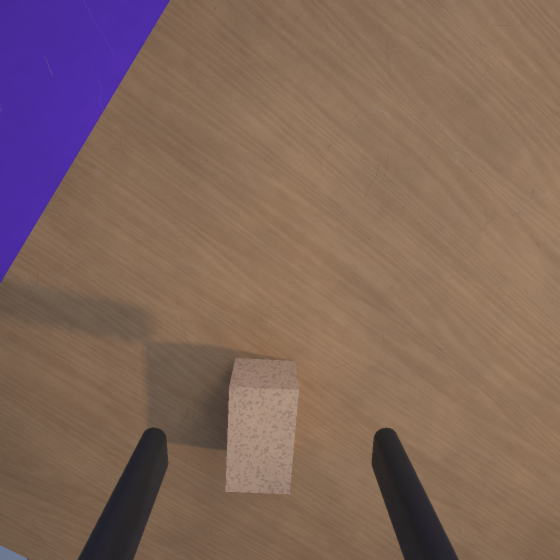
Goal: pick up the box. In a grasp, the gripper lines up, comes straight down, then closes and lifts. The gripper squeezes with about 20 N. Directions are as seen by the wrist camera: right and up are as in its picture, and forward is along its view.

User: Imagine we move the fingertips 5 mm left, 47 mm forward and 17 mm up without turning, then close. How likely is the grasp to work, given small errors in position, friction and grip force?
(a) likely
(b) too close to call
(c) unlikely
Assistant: a

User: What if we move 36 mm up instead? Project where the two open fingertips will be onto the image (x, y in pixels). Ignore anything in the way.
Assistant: (167, 356) and (372, 357)

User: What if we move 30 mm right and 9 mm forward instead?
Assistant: (249, 439) and (441, 439)

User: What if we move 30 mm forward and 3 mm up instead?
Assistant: (187, 413) and (356, 414)

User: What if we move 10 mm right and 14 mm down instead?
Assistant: (195, 485) and (399, 485)
